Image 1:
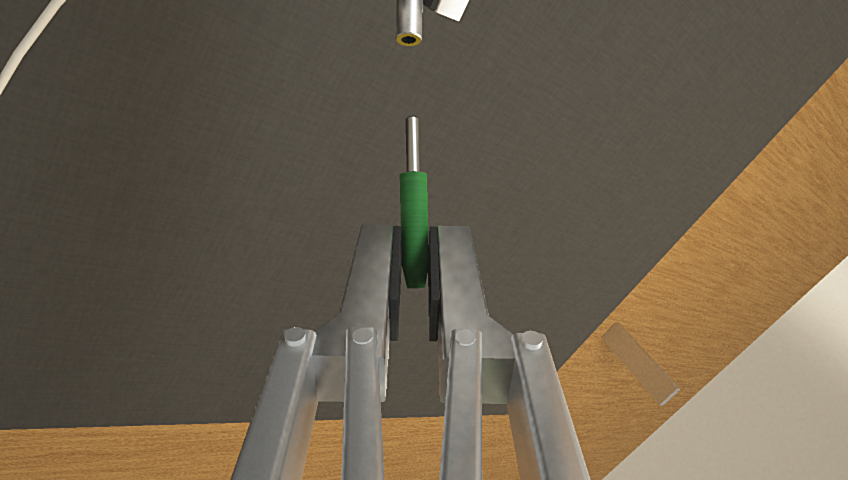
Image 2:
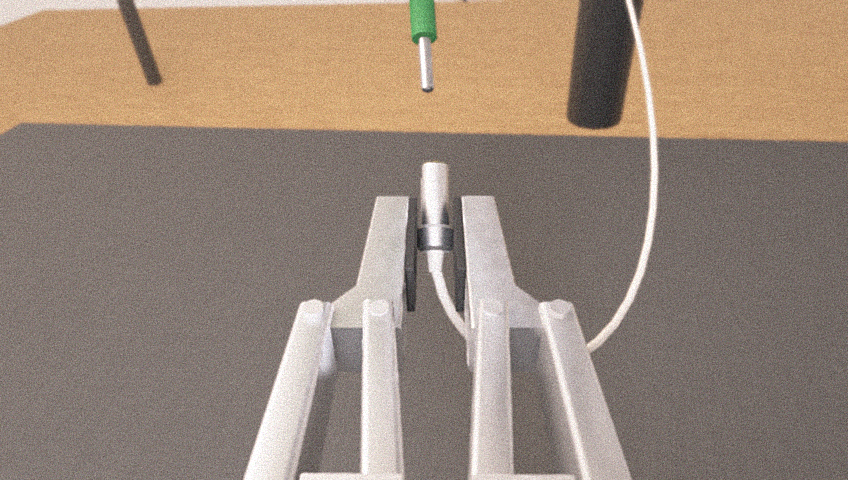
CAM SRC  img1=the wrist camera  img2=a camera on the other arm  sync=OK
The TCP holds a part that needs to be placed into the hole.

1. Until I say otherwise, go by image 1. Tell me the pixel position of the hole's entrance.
(408, 39)

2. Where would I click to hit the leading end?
(411, 117)

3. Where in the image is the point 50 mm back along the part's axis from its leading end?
(415, 278)

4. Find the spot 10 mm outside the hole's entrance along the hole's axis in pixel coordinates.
(408, 70)

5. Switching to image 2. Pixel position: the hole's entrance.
(435, 165)

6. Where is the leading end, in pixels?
(427, 91)

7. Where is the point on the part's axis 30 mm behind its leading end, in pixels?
(422, 4)

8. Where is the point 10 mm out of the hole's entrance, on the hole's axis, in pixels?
(435, 134)

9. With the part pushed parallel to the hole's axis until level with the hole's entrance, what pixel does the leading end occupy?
(428, 166)

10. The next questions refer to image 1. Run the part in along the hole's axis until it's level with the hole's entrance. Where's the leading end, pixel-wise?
(413, 42)

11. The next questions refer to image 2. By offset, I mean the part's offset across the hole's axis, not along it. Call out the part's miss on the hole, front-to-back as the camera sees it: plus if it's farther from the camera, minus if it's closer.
+0.8 mm

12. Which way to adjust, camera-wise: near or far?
Near.

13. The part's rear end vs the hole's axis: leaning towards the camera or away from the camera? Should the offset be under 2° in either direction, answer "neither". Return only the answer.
neither

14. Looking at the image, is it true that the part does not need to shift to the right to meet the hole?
No

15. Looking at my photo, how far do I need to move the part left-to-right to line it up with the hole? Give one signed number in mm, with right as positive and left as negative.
+2.2 mm

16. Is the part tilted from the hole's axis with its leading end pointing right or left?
right

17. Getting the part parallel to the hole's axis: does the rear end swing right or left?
right

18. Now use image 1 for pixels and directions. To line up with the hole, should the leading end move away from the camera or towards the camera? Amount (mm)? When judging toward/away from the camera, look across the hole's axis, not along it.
towards, 1.9 mm

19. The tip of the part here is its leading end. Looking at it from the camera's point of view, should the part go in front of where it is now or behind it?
front
